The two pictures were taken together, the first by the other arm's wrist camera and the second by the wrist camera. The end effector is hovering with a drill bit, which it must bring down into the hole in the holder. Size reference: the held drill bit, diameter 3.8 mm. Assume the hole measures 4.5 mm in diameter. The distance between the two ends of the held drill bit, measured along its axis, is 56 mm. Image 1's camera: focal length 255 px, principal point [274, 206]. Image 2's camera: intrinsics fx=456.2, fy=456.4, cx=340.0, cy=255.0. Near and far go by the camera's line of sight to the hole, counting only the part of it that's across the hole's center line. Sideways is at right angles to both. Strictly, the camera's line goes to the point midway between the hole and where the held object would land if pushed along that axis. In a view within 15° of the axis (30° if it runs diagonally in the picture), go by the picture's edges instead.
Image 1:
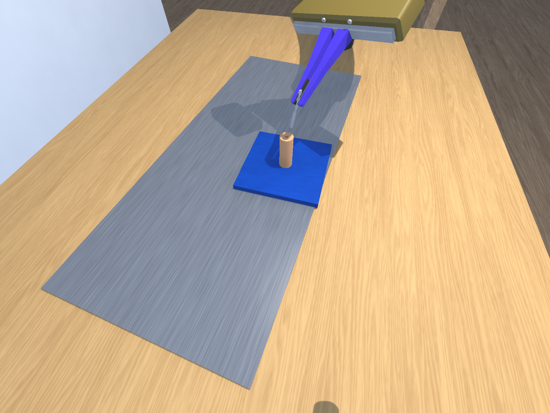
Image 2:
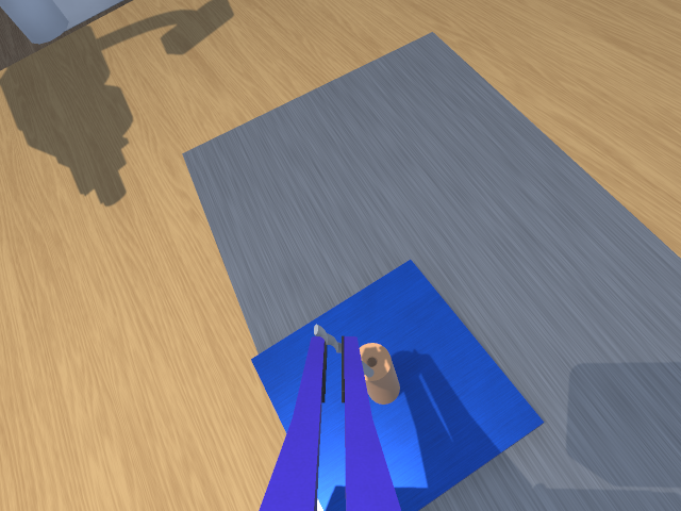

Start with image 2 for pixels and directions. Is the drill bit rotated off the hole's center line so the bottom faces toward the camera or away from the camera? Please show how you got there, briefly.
Bottom at [370, 373]
50 mm back along its center line: [322, 334]
If it were straight, that would be at [350, 333]
The difference has a component of 11.5 px away from the camera
At about 2.66 px/mm, that's 11.5 / 2.66 = 4.3 mm
Its top leans asin(4.3 / 50) = 5° that way, so its bottom points toward the camera
=> toward
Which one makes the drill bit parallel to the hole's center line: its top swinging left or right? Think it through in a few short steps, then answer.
Bottom at [370, 373]
50 mm back along its center line: [322, 334]
If it were straight, that would be at [350, 333]
The difference has a component of 26.0 px left
At about 2.87 px/mm, that's 26.0 / 2.87 = 9.1 mm
Its top leans asin(9.1 / 50) = 10° that way, so its bottom points right
=> right
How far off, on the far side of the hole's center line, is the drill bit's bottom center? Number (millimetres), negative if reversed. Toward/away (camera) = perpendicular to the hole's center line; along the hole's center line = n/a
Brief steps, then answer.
Image 2: bottom at [370, 373], hole at [371, 361]
Image 1: bottom at [291, 127], hole at [286, 136]
Let g be the gap along the axis, d the offset away from image 2's camera, and s the offset to the right in image 2
s ≈ -2.9 mm
In image 2 it looks -4.2 mm out along the axis: 0.32 g + 0.95 d + 0.02 s = -4.2
In image 1 it looks 11.8 mm out along the axis: 0.77 g - 0.6 d + 0.22 s = 11.8
Solving: g = 10.1 mm, d = -7.8 mm
=> -7.8
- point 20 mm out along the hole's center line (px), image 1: [287, 123]
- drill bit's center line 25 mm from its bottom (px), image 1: [295, 112]
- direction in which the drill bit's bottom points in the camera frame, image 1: [-0.12, 0.44, 0.89]
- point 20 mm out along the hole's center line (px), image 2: [365, 347]
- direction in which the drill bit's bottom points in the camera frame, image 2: [0.39, 0.47, 0.79]
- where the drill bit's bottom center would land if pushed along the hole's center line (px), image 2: [373, 379]
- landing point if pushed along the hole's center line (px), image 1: [290, 133]
